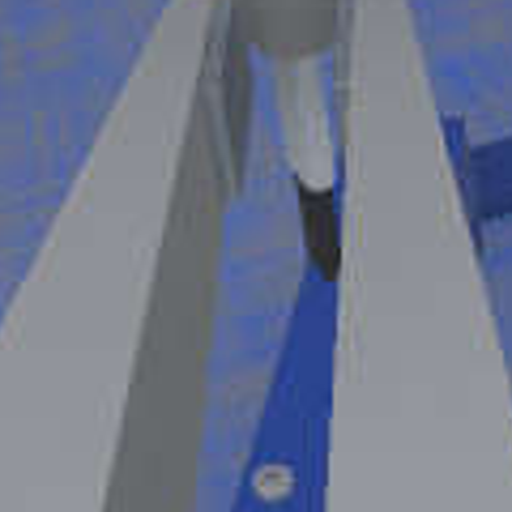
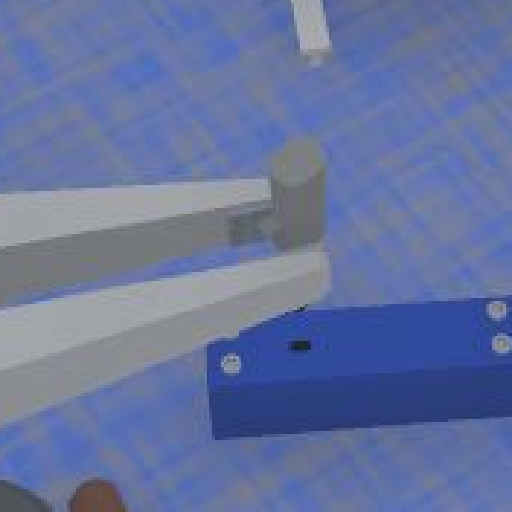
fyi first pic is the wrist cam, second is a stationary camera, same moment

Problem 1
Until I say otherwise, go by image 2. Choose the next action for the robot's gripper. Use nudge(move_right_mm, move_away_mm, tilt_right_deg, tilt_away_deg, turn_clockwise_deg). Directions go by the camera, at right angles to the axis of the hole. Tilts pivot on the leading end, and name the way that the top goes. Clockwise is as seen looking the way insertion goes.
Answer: nudge(-0.8, 1.3, 0, 5, 39)
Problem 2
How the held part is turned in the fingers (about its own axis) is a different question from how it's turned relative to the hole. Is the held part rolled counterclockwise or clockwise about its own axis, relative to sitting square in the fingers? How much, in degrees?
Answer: Hard to tell from this view: probably between 2° counterclockwise and 35° counterclockwise. I'd look again from closer, or from another side.
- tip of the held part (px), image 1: (326, 266)
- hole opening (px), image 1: (345, 384)
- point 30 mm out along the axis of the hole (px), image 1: (296, 211)
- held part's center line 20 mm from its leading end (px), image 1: (305, 133)
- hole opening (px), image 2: (300, 346)
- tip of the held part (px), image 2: (302, 304)
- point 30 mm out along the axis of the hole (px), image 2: (297, 277)
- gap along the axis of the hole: 21 mm
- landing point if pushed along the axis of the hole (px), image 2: (304, 351)
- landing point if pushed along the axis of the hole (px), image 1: (357, 380)
